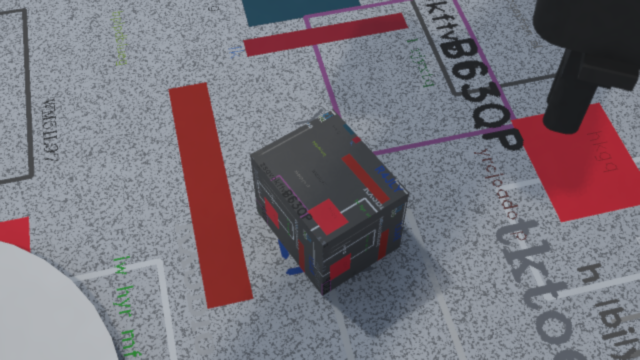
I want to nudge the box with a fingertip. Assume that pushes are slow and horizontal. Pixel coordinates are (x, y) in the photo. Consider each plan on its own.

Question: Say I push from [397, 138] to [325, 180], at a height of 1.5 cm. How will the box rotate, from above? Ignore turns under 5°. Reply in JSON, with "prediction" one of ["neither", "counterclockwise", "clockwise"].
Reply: {"prediction": "counterclockwise"}

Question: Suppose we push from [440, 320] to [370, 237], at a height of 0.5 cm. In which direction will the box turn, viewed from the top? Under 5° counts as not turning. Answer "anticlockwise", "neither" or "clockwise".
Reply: anticlockwise

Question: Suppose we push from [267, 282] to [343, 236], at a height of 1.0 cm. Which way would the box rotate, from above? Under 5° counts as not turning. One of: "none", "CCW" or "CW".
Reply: CCW
